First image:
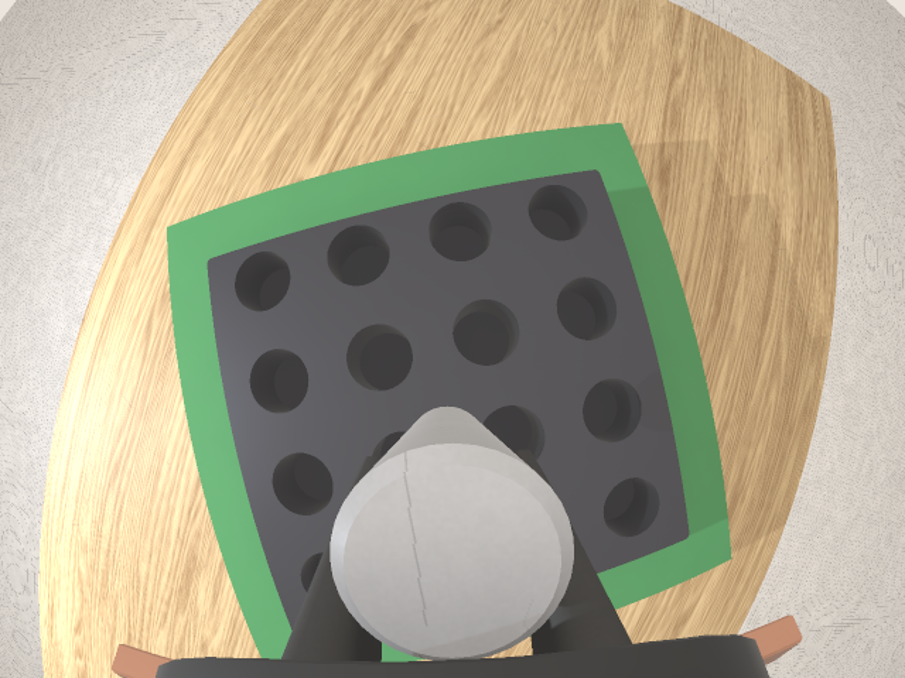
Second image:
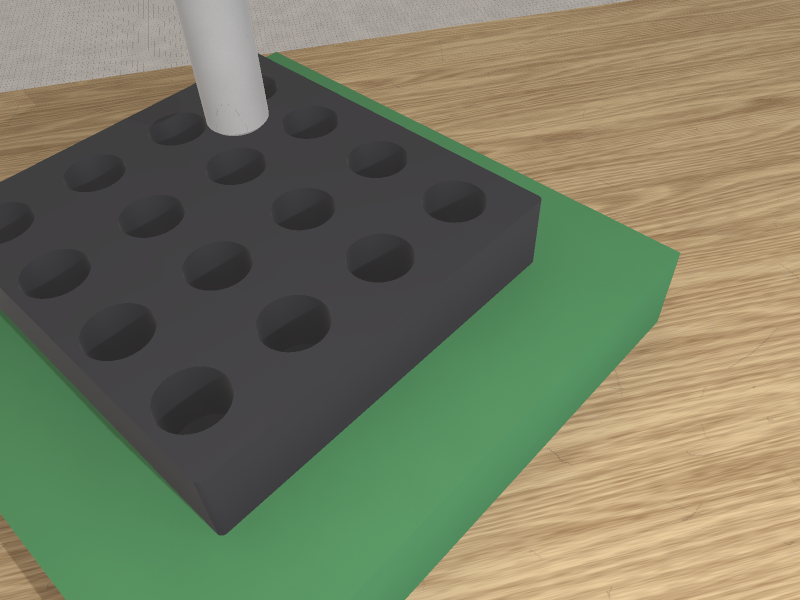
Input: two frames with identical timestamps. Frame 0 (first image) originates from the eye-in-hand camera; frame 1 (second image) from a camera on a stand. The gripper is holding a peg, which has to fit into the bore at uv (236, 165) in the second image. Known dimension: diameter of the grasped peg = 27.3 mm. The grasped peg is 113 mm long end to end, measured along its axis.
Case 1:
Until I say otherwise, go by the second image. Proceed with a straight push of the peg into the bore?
No. Move the peg 5.9 mm left and 29.8 mm away from the camera. Then guide it straight in.
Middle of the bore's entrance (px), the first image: [512, 438]
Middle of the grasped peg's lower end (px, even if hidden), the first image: [447, 444]
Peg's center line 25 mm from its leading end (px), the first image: [447, 453]
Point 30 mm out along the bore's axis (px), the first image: [523, 446]
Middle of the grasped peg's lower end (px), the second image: [238, 120]
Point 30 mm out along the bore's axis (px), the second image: [223, 115]
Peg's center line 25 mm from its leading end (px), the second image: [227, 69]
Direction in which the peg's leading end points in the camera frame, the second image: [0.03, 0.68, 0.73]
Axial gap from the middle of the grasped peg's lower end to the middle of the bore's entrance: 44.5 mm
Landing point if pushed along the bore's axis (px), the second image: [256, 199]
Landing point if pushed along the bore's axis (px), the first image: [446, 432]
